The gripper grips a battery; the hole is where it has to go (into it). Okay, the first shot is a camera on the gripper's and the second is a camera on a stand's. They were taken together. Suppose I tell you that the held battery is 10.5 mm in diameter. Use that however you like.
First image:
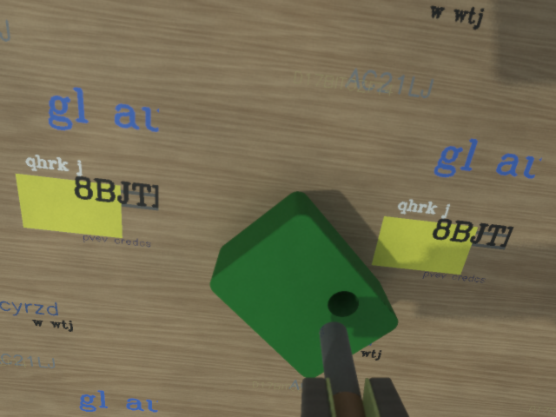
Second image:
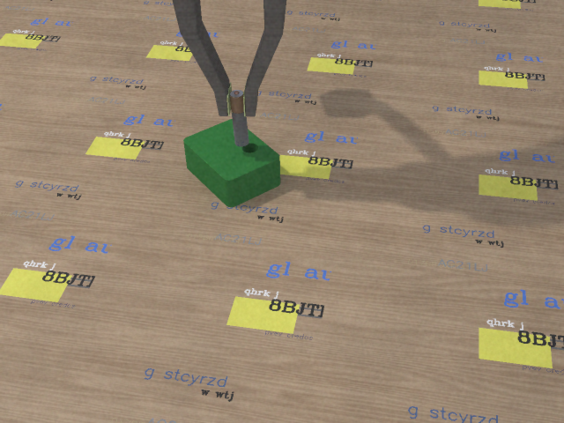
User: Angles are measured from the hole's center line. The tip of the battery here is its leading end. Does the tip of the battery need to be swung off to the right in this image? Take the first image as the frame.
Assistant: No.
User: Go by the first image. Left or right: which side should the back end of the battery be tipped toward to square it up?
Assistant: Right
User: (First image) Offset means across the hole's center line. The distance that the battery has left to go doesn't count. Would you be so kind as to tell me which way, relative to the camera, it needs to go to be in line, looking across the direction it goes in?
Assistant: Toward the camera
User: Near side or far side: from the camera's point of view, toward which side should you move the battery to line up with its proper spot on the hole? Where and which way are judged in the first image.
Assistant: Near side
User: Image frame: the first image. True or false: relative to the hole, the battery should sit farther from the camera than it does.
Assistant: False
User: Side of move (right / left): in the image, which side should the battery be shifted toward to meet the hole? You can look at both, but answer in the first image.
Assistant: Right
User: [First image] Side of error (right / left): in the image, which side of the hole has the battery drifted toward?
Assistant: Left
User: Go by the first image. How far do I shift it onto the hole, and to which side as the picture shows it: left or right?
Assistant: 6.5 mm to the right
